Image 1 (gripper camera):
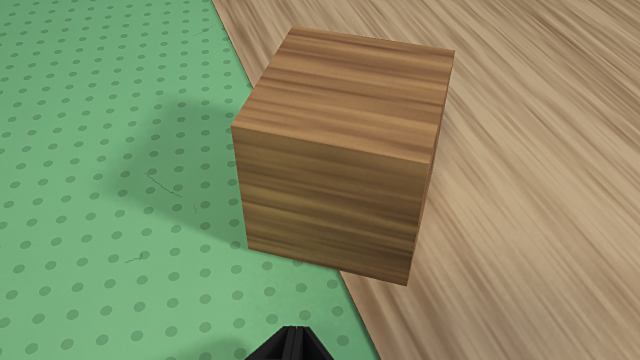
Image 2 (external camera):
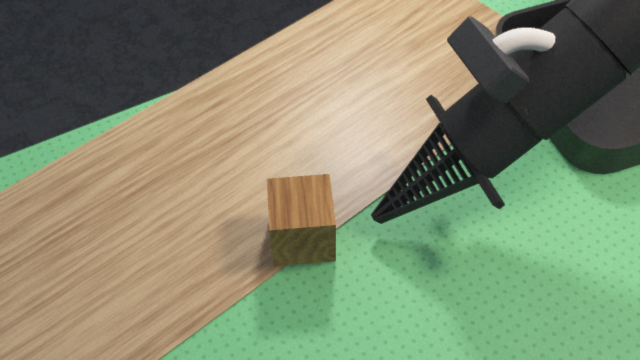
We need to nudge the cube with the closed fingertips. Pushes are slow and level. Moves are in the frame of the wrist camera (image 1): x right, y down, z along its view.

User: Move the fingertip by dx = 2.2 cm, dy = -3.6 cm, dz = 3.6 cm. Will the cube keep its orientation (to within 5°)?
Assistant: No.

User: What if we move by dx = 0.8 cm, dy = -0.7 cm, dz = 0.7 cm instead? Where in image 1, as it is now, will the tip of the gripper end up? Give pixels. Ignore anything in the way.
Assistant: (331, 312)

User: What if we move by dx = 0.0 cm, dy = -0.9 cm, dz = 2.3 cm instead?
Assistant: (299, 290)
